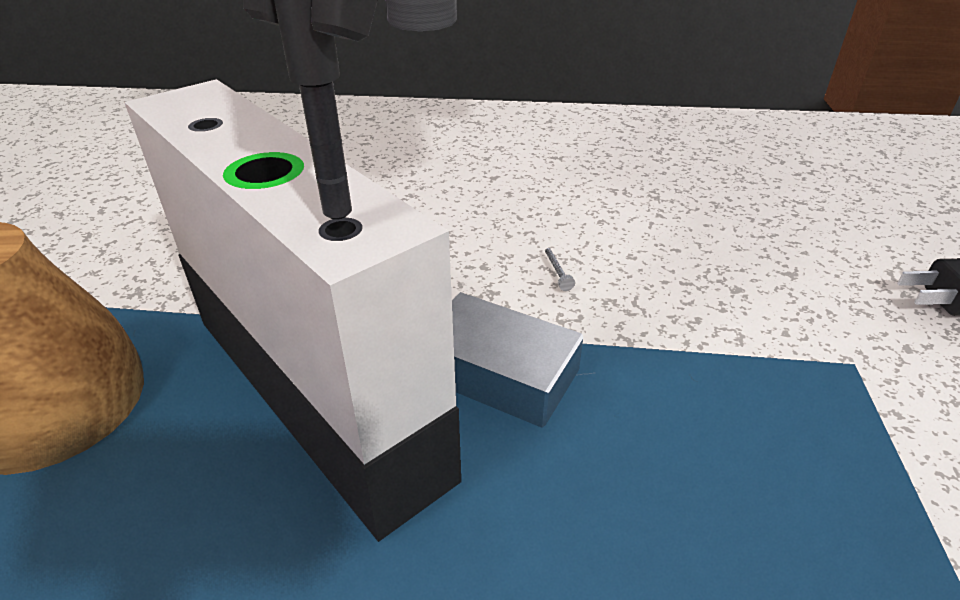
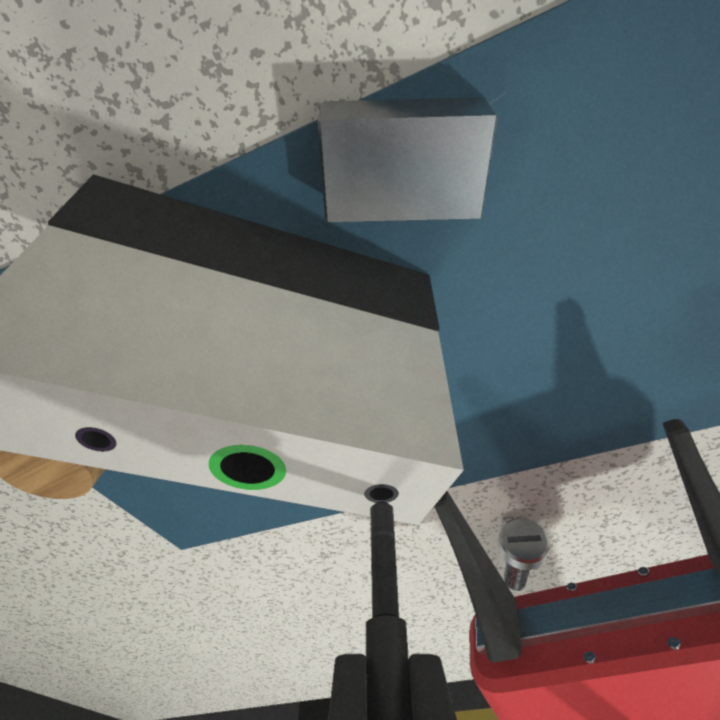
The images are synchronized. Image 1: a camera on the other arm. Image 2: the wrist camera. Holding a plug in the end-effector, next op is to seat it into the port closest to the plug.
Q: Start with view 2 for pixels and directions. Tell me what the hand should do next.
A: It's lined up and straight, so guide it straight in.
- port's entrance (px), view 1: (340, 229)
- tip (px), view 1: (338, 214)
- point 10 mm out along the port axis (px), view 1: (333, 188)
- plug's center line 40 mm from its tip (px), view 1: (305, 20)
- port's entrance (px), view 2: (381, 493)
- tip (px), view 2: (381, 505)
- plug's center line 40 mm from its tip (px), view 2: (387, 673)
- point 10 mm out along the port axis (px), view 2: (382, 527)
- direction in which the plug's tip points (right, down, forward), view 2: [0.00, -0.68, 0.73]
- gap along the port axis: 3.8 mm
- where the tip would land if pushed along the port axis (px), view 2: (381, 493)
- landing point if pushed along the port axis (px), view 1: (340, 228)
